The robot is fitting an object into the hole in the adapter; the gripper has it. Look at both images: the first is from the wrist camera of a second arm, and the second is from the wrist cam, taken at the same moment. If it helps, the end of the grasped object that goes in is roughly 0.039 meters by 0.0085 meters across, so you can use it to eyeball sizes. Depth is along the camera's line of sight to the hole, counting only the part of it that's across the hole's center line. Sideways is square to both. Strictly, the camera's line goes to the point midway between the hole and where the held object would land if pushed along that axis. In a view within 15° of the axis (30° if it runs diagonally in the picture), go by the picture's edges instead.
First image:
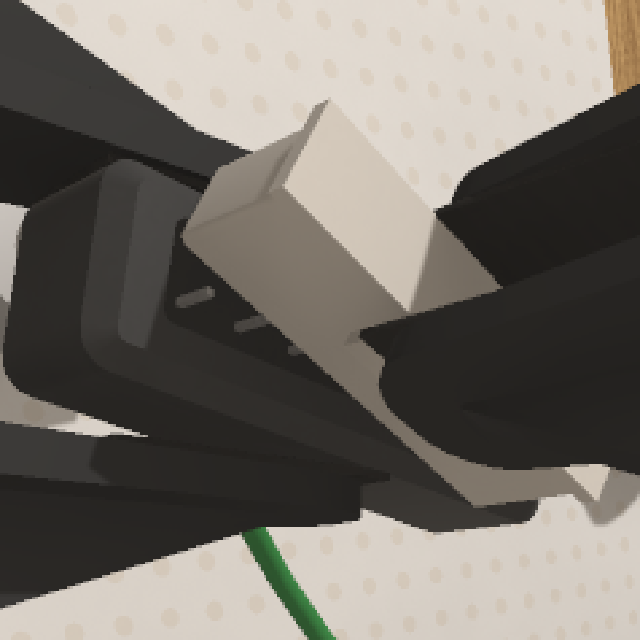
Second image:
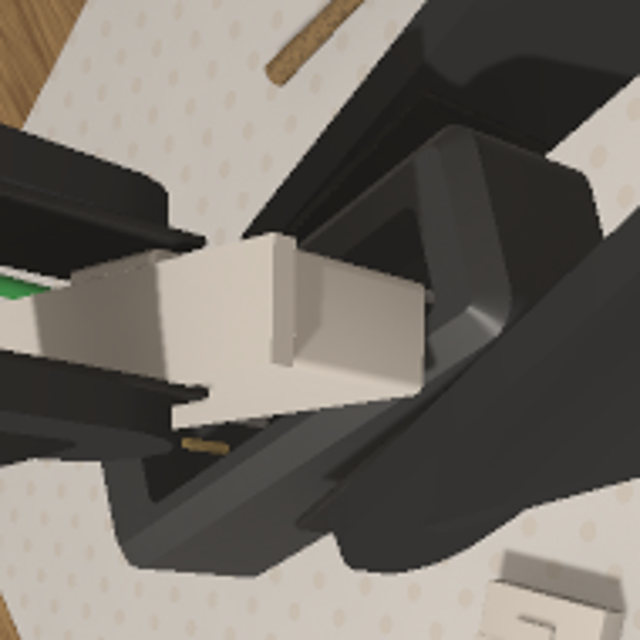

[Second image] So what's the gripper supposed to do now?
Turn the object 20° anticlockwise, as seen from its rear end. Then guide it straight in.
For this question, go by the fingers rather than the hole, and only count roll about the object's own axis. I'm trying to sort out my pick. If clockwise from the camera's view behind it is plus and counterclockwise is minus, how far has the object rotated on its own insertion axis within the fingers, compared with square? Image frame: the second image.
3°
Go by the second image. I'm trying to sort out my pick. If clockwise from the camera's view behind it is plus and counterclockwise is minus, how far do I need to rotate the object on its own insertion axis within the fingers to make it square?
-3°
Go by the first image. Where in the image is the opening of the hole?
[357, 350]
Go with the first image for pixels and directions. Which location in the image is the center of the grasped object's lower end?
[360, 353]
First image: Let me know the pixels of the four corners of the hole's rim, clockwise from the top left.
[177, 213], [510, 375], [500, 459], [162, 318]
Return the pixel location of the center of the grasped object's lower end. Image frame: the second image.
[267, 366]
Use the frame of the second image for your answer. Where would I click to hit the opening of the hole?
[270, 368]
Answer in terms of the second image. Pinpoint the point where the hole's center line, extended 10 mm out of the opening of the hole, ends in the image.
[174, 348]
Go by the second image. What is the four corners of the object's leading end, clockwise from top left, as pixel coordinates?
[135, 343], [428, 282], [425, 394], [134, 435]
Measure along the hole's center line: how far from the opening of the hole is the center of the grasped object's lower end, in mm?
0 mm
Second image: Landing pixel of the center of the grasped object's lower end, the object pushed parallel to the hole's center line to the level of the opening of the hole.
[268, 366]
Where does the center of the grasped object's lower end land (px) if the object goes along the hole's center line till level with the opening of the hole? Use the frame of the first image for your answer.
[359, 353]
